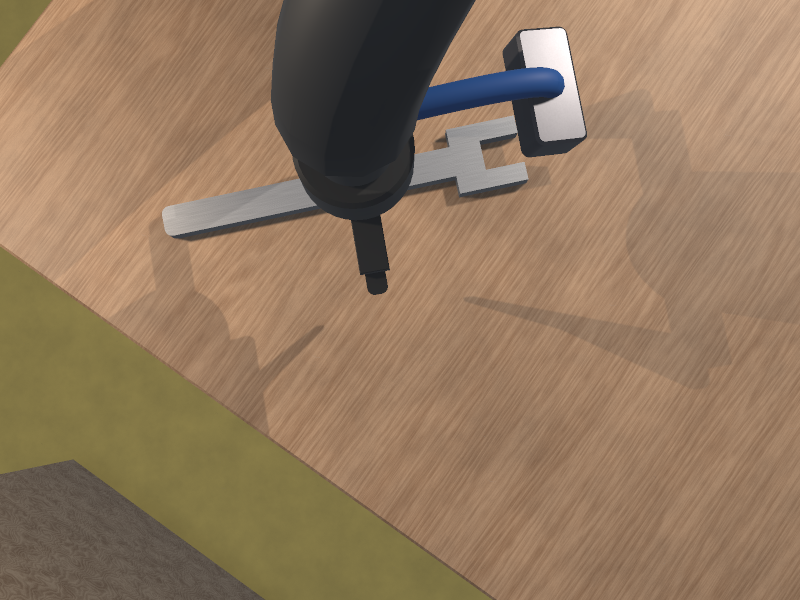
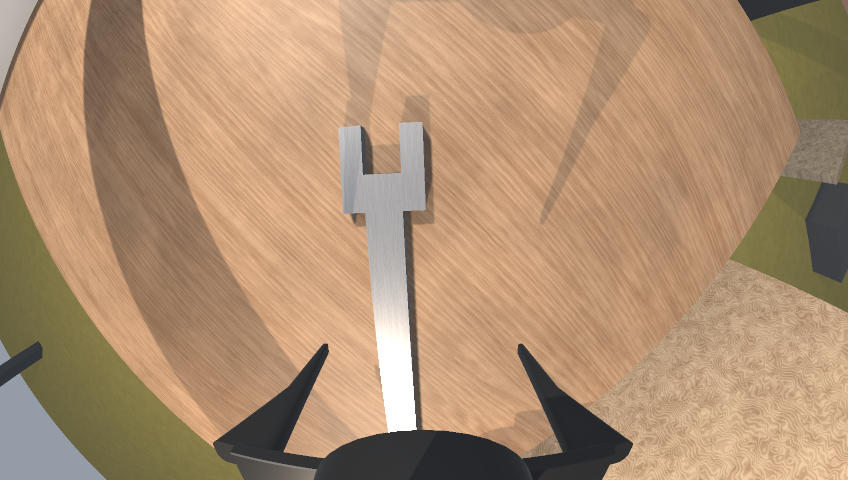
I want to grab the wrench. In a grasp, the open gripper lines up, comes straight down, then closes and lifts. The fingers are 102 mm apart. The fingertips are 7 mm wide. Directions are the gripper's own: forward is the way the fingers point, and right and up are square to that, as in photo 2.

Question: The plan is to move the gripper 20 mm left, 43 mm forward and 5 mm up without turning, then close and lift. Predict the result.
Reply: It's held firmly, and lifts cleanly.

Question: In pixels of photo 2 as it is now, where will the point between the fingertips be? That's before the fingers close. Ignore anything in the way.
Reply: (392, 307)

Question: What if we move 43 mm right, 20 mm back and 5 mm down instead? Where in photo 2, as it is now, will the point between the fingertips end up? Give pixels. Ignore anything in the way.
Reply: (511, 378)

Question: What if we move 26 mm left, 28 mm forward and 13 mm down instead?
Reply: (381, 344)

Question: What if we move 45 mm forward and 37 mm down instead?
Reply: (423, 361)

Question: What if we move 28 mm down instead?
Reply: (423, 391)

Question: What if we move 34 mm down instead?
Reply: (423, 399)

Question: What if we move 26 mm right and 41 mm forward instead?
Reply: (464, 316)

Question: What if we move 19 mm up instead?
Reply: (423, 318)
